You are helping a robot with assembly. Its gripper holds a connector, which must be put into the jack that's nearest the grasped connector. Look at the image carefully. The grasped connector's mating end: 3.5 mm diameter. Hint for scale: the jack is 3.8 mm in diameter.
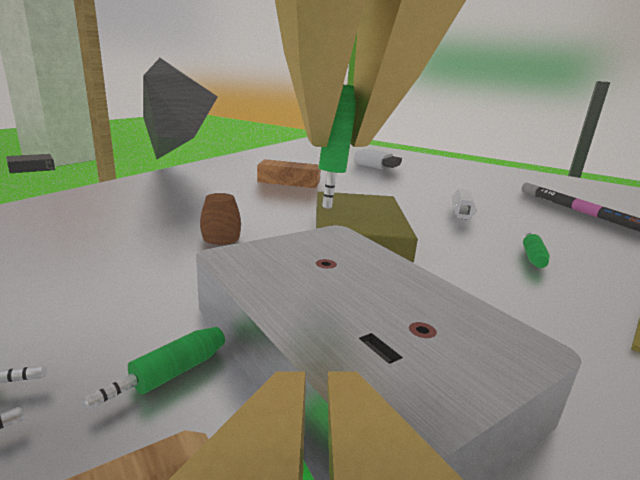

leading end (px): (326, 207)
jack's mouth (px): (326, 263)
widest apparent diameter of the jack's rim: 10 px
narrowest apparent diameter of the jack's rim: 5 px
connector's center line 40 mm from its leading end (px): (343, 92)
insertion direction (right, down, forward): [-0.07, 0.92, 0.39]
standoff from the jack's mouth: 20.0 mm
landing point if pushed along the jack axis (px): (323, 256)
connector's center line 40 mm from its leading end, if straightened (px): (335, 91)
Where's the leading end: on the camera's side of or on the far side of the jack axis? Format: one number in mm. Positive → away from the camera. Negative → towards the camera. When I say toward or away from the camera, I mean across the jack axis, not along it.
5.8
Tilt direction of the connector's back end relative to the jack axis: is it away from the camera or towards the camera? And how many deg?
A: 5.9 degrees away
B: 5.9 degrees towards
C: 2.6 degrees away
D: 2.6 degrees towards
C
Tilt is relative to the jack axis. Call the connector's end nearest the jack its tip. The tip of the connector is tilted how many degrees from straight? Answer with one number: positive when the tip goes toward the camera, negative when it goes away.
+2.6°
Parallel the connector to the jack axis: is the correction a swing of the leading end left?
no
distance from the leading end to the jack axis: 6.0 mm
